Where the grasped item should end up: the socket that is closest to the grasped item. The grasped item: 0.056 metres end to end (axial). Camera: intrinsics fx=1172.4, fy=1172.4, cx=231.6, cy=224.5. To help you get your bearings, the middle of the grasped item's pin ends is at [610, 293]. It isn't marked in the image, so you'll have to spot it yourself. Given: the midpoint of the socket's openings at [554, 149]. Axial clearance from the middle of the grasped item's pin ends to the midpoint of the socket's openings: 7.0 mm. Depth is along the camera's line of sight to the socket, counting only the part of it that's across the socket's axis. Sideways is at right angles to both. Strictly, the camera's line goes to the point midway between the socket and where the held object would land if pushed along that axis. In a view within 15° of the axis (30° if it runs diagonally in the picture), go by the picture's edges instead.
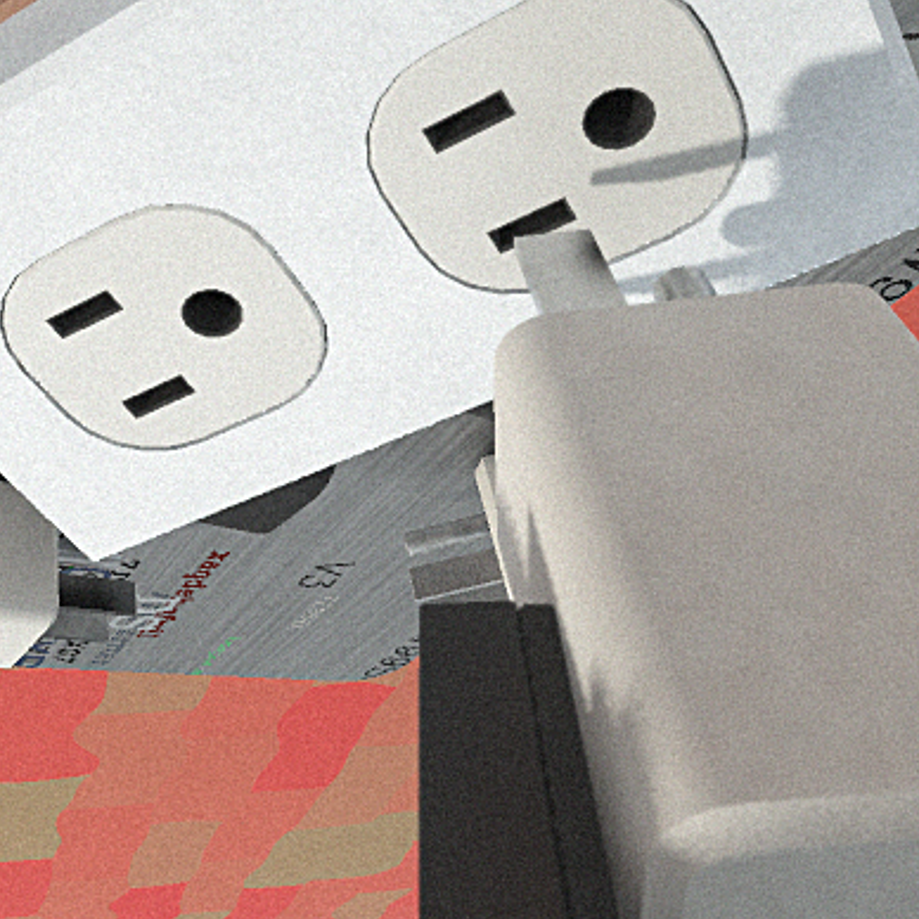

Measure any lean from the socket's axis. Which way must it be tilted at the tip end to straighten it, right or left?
right

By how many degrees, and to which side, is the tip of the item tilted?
4° to the left

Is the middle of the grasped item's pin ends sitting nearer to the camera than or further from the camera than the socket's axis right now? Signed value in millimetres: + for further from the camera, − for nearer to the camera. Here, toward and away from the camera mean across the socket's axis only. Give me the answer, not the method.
11.4

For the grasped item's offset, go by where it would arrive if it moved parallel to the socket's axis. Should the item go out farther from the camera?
No

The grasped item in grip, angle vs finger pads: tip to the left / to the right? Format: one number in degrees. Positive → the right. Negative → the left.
-3

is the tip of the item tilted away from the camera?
yes

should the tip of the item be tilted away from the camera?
no

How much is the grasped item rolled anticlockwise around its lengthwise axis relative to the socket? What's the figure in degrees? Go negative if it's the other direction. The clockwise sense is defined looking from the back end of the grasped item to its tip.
-25

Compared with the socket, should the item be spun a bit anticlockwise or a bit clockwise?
anticlockwise

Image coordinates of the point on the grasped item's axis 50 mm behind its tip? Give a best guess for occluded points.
[881, 852]

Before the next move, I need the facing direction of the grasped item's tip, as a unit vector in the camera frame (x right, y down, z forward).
[0.00, -0.52, 0.86]

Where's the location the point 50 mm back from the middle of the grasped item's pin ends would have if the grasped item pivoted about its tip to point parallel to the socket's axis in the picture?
[810, 883]

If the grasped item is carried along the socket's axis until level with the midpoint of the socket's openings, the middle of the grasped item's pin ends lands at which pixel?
[594, 246]
